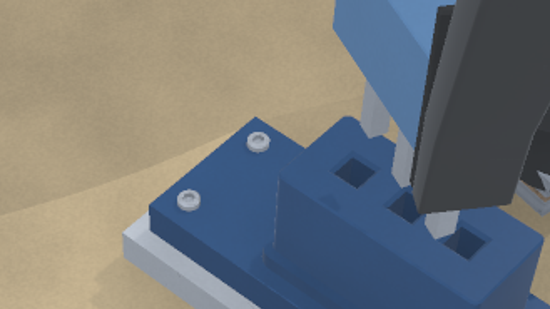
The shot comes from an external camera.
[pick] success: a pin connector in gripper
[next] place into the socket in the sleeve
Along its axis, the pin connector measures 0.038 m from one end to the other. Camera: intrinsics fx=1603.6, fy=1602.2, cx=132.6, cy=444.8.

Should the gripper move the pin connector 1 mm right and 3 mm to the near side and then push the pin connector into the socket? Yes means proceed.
No. That move goes the wrong way. Turn the pin connector 25° counterclockwise, as seen from its top. Shift the pin connector 1 mm right and 3 mm to the far side. Then push it straight in.
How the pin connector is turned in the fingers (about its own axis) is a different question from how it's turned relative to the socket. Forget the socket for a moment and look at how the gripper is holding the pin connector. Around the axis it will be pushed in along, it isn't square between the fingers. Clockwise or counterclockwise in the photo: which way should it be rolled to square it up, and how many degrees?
clockwise, 15 degrees
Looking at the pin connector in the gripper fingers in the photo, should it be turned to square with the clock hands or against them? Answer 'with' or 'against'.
with
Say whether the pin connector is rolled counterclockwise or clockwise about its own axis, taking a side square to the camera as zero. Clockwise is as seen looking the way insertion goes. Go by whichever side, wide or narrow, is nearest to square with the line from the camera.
counterclockwise
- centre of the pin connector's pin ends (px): (405, 177)
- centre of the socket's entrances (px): (409, 204)
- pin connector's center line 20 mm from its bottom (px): (421, 91)
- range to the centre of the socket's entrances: 28.5 cm
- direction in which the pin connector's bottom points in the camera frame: [0.02, 0.53, 0.85]
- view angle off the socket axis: 42°
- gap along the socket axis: 10 mm
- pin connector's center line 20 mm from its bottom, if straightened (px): (420, 90)
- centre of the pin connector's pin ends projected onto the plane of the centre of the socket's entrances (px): (399, 216)
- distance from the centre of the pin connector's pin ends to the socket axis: 3 mm
